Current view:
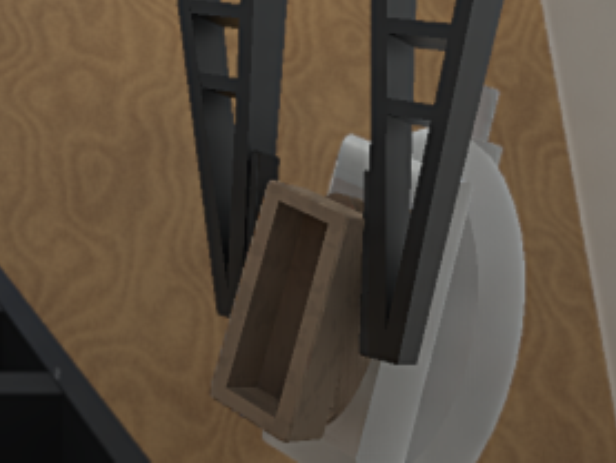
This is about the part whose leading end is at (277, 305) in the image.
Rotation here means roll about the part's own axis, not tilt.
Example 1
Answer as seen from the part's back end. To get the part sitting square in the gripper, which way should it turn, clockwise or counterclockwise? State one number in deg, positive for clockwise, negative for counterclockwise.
13
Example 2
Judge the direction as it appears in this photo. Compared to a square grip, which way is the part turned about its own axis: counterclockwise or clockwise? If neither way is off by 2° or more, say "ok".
Clockwise
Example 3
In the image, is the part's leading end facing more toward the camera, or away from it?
Toward
